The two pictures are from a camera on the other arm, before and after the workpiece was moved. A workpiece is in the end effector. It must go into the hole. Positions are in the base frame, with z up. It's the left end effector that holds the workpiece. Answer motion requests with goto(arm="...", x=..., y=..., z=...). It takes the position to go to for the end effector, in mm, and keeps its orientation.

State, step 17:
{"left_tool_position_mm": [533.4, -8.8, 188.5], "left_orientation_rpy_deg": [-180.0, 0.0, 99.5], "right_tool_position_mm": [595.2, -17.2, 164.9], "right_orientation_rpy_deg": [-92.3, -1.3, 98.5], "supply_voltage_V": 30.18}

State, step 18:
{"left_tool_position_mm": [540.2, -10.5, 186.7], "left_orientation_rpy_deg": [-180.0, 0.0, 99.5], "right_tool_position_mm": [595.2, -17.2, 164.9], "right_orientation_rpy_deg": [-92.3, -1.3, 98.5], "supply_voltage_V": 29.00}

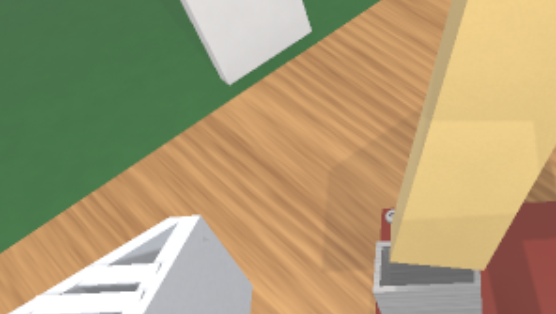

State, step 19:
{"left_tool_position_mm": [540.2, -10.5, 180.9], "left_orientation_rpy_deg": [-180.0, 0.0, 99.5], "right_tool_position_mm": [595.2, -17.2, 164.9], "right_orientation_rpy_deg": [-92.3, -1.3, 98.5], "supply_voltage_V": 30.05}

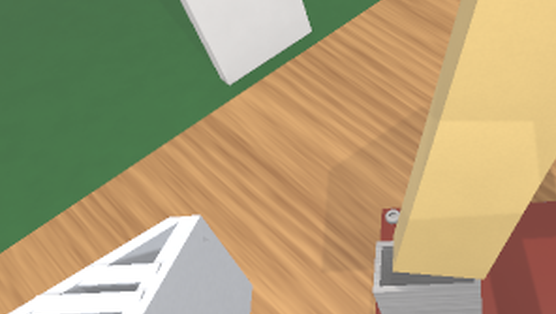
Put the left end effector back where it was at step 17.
goto(arm="left", x=533.4, y=-8.8, z=188.5)

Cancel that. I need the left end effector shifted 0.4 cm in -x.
goto(arm="left", x=536.2, y=-10.5, z=180.9)

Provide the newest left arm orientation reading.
[-180.0, 0.0, 99.5]
